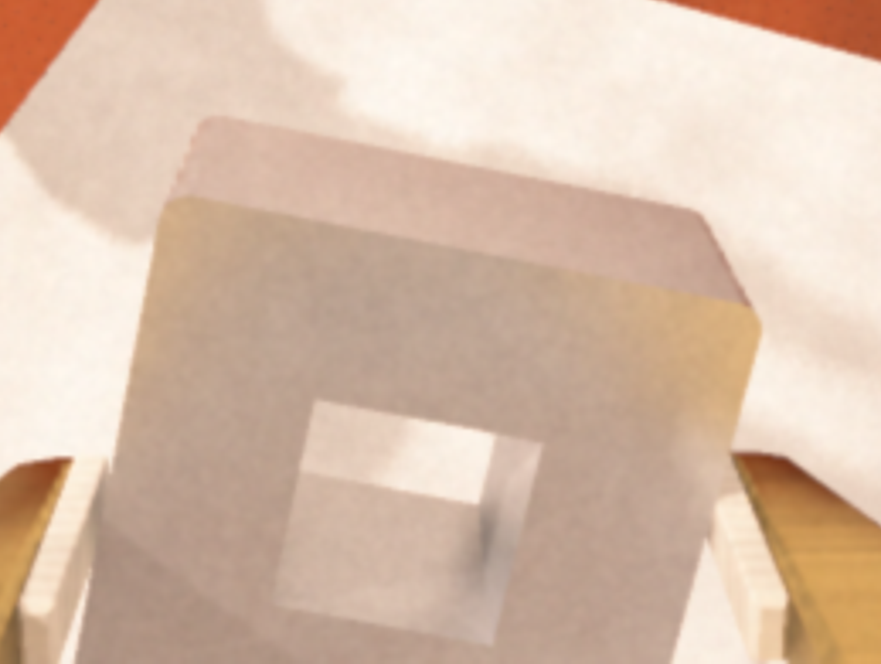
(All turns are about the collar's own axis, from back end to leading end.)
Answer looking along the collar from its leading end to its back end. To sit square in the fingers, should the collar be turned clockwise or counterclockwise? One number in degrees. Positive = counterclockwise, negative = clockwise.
-12
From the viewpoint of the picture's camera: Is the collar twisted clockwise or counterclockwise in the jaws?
clockwise
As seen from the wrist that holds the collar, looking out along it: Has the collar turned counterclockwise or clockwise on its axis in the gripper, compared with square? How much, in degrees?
clockwise, 12°
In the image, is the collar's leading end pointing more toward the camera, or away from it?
away
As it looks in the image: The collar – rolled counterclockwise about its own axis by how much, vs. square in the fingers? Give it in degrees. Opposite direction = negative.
-12
